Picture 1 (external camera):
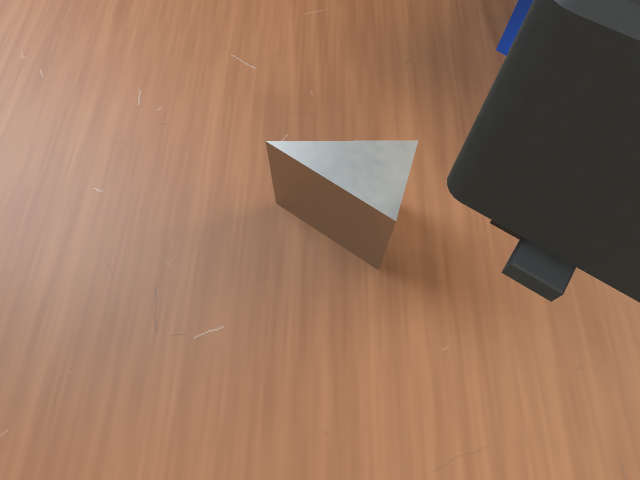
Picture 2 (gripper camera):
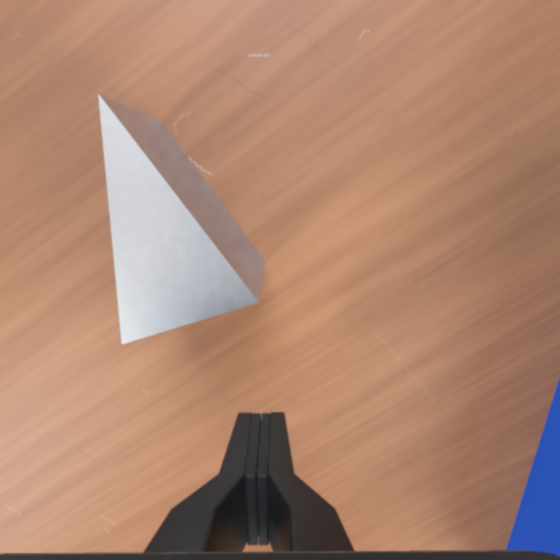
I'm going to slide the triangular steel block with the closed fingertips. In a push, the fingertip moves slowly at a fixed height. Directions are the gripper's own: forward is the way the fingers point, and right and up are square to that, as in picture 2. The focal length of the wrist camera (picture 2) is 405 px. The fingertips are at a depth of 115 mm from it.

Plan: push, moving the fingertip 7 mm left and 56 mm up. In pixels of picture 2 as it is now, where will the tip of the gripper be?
(231, 250)

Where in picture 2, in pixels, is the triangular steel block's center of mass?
(185, 238)

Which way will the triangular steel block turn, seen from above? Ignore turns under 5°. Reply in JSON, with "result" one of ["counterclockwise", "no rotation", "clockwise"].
{"result": "counterclockwise"}

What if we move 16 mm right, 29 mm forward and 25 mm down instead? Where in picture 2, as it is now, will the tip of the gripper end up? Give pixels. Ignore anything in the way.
(309, 451)

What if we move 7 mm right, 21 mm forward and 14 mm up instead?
(284, 364)
